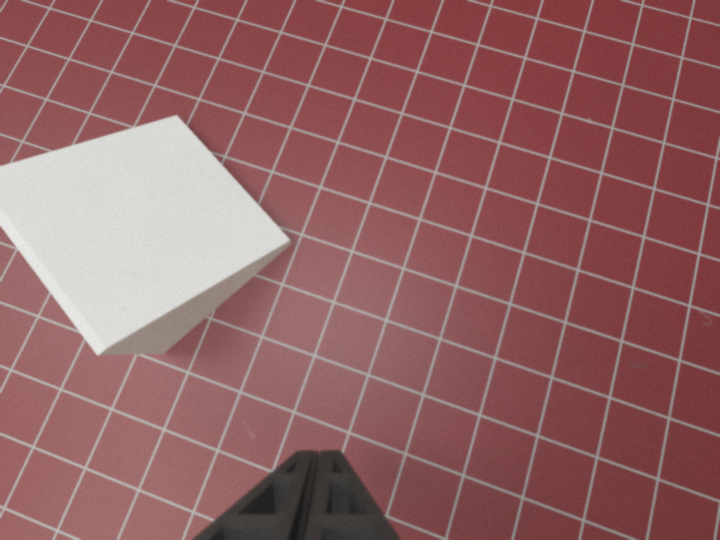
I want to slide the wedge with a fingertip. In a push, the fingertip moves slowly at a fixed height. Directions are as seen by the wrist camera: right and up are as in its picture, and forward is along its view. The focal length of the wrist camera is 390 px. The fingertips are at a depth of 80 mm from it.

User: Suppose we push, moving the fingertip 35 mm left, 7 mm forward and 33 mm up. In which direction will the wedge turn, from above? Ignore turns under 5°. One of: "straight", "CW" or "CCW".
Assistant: straight
